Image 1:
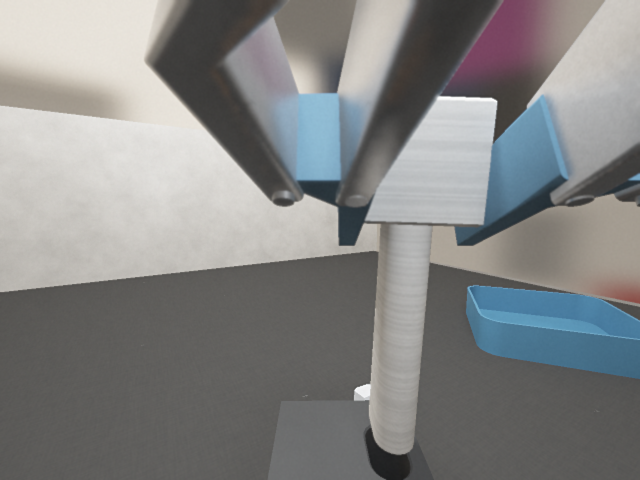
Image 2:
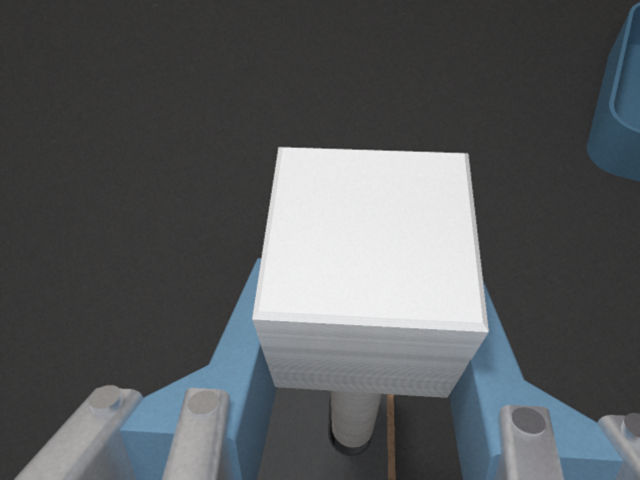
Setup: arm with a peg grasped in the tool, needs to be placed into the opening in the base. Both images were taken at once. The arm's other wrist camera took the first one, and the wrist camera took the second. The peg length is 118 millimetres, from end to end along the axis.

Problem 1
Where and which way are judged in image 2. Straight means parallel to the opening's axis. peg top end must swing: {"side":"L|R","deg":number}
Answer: {"side":"L","deg":2}
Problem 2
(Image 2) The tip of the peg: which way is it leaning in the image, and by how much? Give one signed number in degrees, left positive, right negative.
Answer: 2°
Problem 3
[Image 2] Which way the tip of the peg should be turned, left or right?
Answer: It should be turned to the right.
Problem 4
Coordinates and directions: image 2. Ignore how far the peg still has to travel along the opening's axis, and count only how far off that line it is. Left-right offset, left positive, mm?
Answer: -1.0 mm
